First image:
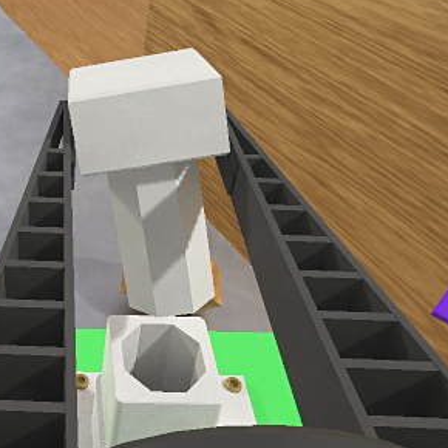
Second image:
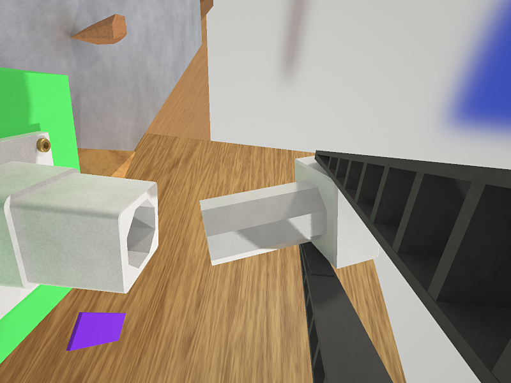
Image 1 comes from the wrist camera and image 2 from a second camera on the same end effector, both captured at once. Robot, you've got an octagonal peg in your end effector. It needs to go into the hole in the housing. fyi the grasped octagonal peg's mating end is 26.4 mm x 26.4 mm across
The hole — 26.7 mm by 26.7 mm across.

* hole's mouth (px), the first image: (162, 356)
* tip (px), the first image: (169, 292)
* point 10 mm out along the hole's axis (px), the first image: (166, 336)
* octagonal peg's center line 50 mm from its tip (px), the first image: (147, 144)
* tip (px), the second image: (205, 233)
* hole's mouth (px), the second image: (142, 233)
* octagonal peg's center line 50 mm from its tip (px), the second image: (311, 209)
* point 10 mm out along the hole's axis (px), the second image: (167, 236)
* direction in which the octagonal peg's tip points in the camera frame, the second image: [-0.96, 0.19, -0.22]
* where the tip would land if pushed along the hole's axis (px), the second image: (148, 226)
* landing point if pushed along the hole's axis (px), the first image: (160, 342)

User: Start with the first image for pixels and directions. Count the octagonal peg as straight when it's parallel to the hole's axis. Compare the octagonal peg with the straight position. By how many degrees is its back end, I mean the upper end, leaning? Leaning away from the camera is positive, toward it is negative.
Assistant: +13°

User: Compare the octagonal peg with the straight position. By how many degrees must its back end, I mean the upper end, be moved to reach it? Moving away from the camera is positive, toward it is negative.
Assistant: -13°

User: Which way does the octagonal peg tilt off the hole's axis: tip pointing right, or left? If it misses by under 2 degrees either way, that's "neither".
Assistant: right

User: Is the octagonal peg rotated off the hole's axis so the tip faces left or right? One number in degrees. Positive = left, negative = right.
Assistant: -16

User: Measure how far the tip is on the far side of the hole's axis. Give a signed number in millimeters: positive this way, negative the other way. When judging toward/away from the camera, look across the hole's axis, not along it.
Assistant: 5

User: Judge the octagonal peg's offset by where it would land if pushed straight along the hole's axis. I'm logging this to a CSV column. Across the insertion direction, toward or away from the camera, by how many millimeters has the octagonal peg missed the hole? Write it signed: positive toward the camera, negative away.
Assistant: -5

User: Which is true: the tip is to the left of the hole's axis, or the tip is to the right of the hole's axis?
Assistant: left

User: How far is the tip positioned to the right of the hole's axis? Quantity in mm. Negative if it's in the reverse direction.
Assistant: -2
